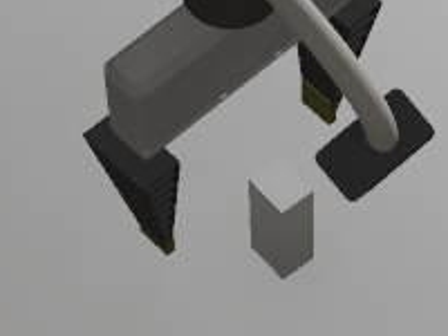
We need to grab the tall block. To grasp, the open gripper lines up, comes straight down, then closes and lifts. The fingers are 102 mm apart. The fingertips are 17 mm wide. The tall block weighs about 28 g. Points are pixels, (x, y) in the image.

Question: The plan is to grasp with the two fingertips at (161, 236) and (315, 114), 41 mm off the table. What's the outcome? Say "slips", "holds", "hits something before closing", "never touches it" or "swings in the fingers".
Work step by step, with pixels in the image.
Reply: Way in: clear.
Between the pads: nothing. They close 7 mm to the side of it.
Answer: never touches it
